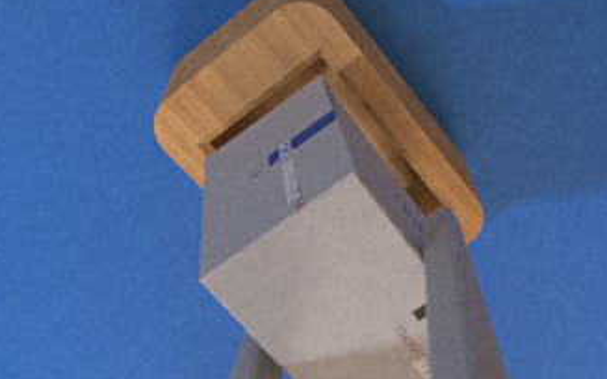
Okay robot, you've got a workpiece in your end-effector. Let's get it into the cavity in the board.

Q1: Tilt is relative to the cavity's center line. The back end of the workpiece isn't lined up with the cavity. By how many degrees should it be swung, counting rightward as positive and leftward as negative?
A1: -5°
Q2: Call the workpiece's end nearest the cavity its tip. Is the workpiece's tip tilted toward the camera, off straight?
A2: No.
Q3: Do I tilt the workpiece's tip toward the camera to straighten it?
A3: Yes.
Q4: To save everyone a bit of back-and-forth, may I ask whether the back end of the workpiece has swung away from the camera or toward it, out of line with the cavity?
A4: Toward
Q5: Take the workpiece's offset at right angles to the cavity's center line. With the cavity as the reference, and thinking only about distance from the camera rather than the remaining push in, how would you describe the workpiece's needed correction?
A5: Further from the camera
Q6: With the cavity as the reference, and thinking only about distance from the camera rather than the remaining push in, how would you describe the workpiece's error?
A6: Closer to the camera than the target
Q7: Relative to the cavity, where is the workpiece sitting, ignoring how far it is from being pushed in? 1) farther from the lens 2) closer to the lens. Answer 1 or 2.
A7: 2
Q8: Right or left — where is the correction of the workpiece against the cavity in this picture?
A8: Right
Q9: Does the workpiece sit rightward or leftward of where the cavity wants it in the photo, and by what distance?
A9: Leftward, 1.6 mm
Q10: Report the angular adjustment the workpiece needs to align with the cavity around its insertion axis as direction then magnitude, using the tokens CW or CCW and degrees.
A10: CCW 3
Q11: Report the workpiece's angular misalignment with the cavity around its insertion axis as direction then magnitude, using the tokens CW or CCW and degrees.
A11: CW 3
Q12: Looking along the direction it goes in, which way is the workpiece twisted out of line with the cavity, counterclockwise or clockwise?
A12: It's twisted 3° clockwise out of line.
